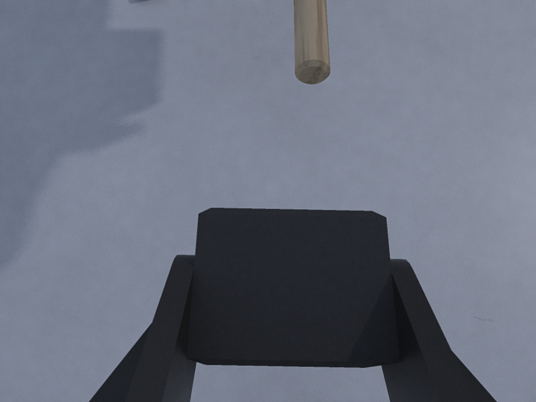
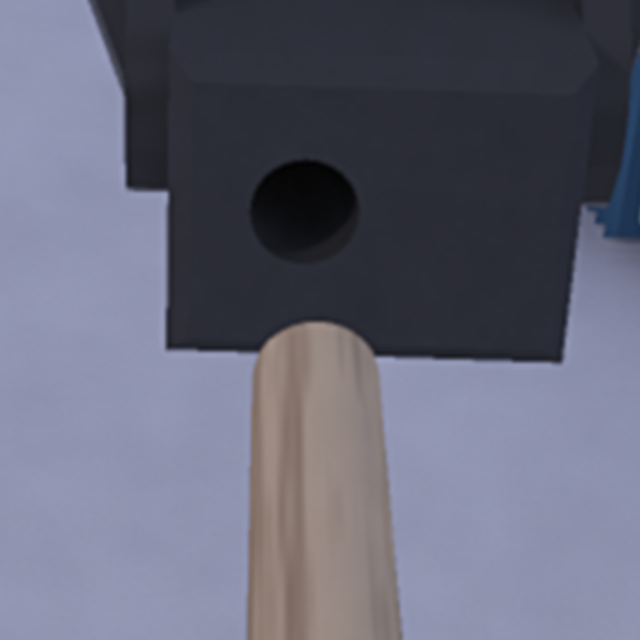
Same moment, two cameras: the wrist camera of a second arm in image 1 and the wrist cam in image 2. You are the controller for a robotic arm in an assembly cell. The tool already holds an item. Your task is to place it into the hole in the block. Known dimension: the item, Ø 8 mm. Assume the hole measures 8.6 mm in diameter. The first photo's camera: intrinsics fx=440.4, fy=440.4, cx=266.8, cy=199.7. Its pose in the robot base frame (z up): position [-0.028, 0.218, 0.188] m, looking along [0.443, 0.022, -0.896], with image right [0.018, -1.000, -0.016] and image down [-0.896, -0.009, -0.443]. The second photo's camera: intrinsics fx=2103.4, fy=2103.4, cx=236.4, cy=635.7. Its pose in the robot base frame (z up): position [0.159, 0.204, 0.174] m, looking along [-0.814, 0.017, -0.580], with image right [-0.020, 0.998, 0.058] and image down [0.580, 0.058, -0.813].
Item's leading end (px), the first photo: (312, 75)
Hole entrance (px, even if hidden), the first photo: (316, 227)
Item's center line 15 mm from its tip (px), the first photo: (310, 26)
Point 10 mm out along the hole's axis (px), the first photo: (314, 182)
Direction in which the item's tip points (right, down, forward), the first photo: [-0.01, 0.90, -0.43]
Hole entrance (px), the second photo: (304, 212)
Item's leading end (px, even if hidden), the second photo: (315, 373)
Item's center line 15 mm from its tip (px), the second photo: (319, 494)
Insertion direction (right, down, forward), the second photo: [0.02, -0.53, 0.85]
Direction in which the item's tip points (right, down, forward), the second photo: [0.02, -0.57, 0.82]
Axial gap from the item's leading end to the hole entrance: 35.3 mm
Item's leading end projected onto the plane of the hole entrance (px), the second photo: (308, 181)
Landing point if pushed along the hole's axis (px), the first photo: (316, 223)
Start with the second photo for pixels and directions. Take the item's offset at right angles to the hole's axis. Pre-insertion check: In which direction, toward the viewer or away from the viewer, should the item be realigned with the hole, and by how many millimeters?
Away from the viewer, 2.5 mm
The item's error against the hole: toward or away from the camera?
Toward
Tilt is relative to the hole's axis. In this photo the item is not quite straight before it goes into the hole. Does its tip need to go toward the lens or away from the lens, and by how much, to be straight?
Away from the lens, 3°
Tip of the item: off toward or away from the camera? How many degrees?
Toward, 3°
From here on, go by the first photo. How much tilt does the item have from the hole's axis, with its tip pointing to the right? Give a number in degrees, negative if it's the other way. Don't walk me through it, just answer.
0
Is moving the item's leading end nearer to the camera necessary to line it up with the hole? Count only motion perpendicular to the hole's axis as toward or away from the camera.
No
